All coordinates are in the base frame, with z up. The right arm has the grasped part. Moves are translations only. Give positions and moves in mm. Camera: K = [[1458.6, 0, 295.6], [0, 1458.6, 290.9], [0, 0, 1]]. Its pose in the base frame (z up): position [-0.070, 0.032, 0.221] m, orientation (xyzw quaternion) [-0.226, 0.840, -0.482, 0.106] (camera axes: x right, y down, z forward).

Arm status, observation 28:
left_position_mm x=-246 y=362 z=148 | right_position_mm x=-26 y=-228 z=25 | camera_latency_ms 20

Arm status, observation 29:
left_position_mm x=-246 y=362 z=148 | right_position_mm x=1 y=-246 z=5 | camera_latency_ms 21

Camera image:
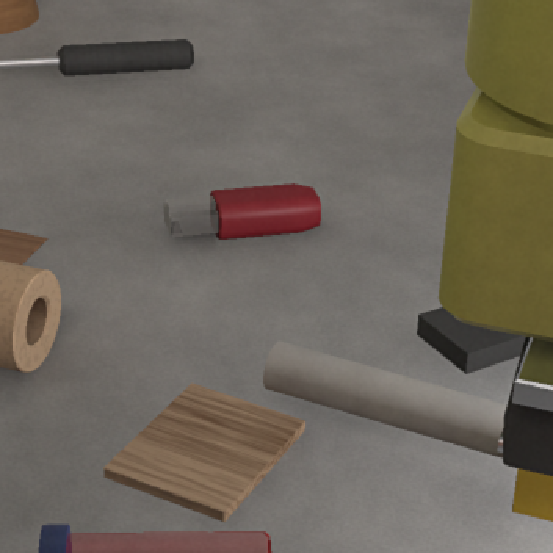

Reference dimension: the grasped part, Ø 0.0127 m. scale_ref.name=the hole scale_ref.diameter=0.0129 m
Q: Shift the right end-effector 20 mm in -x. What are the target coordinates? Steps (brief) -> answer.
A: Now at x=1 y=-246 z=5
Move by x=-20 y=0 z=0
x: 1 - 20 = -19
y: -246 + 0 = -246
z: 5 + 0 = 5
=> x=-19 y=-246 z=5
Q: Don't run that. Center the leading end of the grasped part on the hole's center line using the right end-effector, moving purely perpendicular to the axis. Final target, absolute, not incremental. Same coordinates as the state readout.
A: x=1 y=-244 z=4
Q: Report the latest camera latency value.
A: 21 ms
